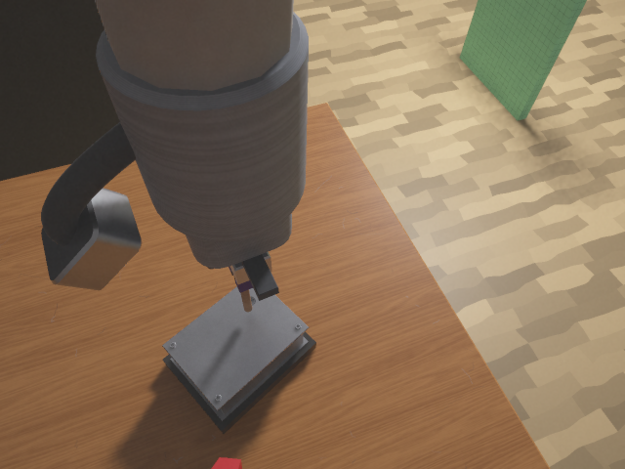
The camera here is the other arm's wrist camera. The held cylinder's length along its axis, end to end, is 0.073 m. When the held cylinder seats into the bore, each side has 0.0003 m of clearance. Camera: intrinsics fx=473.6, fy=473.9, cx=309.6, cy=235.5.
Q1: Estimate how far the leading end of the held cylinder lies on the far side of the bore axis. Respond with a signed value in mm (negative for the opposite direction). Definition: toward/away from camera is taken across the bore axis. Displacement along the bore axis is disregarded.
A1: -9.3
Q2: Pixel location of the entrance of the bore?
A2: (250,301)
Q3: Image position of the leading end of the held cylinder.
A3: (248,308)
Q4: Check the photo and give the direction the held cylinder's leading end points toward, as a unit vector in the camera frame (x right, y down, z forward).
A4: [-0.02, 0.56, 0.83]
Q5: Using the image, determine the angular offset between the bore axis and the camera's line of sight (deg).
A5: 27°
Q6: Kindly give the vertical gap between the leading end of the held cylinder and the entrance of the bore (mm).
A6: 8.5 mm
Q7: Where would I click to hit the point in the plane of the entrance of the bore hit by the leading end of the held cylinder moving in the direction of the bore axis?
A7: (249,313)
